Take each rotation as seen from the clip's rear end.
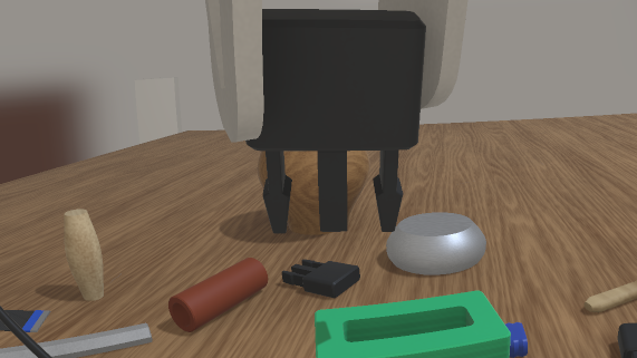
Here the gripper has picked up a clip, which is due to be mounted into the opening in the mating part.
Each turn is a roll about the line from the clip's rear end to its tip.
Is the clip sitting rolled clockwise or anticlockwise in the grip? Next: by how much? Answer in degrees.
22.9° clockwise
